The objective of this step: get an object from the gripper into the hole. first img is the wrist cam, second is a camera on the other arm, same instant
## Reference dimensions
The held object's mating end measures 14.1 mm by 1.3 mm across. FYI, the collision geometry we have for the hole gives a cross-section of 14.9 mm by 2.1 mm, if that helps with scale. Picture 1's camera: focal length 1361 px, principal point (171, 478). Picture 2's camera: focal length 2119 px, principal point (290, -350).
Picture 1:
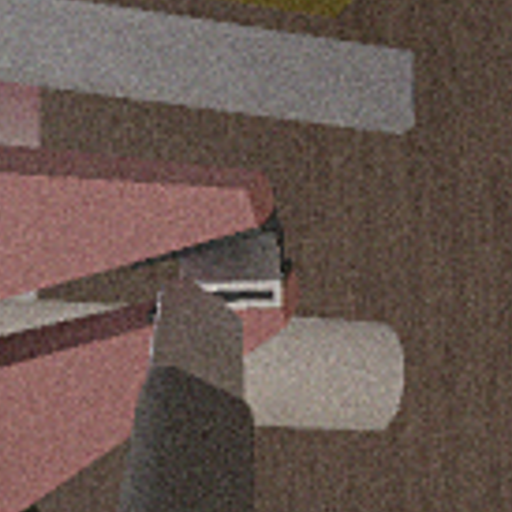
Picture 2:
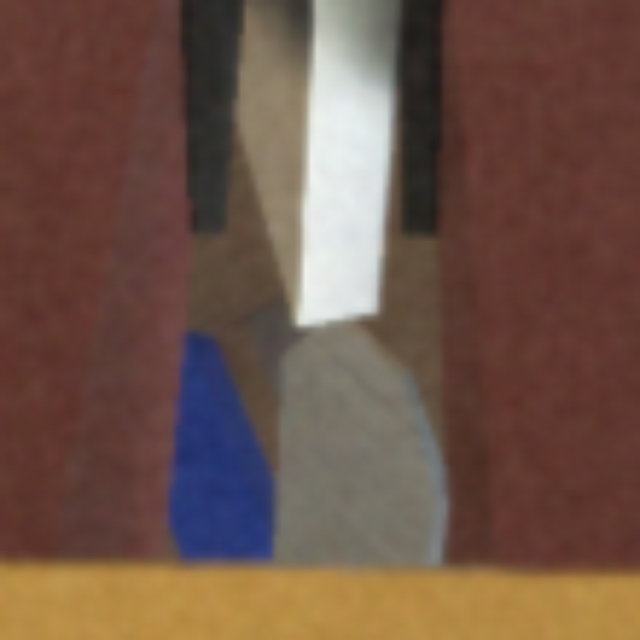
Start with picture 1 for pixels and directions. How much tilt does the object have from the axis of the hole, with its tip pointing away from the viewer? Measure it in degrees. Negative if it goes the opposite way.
0
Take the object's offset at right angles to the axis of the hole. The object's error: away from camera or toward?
Toward the camera.
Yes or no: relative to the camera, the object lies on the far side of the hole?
No
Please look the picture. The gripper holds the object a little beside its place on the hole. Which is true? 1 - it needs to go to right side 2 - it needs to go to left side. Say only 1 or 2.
1
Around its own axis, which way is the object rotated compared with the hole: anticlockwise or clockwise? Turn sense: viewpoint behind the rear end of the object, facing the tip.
Clockwise
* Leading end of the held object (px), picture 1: (202, 289)
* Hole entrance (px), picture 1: (230, 296)
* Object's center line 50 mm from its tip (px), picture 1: (195, 394)
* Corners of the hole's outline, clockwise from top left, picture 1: (186, 291), (273, 288), (274, 300), (187, 303)
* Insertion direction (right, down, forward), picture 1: [0.04, -0.40, 0.91]
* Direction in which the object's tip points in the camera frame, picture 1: [0.04, -0.40, 0.91]
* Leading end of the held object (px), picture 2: (370, 341)
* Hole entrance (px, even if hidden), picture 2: (301, 206)
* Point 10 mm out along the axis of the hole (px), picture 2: (296, 309)
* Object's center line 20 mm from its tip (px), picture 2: (355, 526)
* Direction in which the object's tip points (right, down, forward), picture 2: [0.03, -0.82, -0.57]
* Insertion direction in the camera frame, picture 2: [0.03, -0.82, -0.57]
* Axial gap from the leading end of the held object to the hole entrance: 8 mm
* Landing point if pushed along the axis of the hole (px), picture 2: (377, 254)
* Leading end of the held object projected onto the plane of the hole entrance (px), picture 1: (203, 276)
